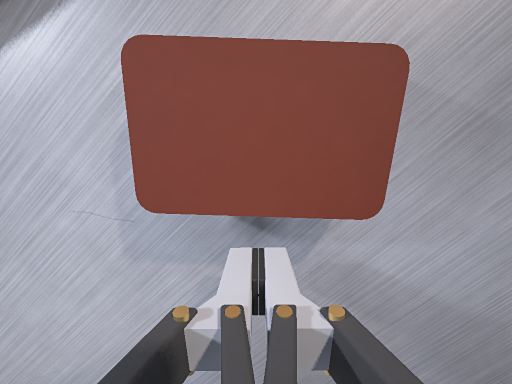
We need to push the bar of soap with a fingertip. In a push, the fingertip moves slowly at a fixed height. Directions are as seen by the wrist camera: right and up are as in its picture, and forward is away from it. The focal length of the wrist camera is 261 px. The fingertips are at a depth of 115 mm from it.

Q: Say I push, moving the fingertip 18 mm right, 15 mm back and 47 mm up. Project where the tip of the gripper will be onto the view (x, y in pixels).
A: (305, 152)

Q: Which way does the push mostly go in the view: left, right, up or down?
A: up

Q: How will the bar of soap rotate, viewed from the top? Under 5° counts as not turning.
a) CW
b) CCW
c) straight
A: b
